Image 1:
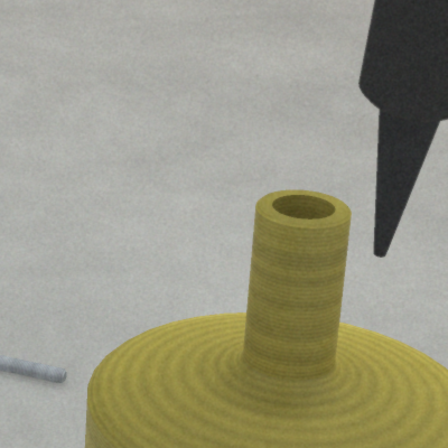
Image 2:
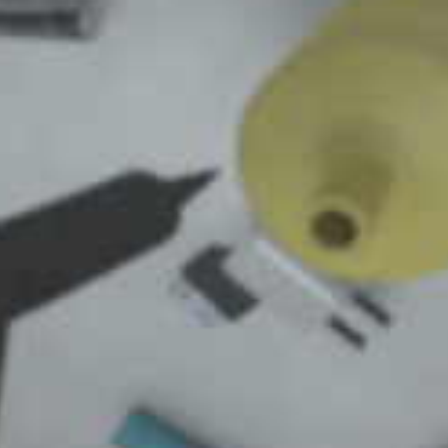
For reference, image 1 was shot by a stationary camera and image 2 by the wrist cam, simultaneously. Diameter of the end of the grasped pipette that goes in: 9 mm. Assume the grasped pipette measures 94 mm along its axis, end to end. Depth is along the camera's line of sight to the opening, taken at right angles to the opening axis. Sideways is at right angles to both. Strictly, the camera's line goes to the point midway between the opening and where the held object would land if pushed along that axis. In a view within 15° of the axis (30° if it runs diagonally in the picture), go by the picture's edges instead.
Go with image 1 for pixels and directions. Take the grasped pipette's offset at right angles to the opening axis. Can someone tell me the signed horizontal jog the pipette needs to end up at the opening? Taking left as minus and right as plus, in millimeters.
-12 mm

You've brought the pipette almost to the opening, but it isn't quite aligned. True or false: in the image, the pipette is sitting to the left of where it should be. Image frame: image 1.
False

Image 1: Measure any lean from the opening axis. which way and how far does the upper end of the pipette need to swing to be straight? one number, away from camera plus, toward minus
+10°

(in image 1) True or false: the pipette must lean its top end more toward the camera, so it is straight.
False

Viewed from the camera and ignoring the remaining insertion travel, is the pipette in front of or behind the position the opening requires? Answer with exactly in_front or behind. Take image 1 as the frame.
in_front

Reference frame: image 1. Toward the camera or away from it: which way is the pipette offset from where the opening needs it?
Toward

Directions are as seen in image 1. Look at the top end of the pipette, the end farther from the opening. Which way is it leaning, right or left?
Right
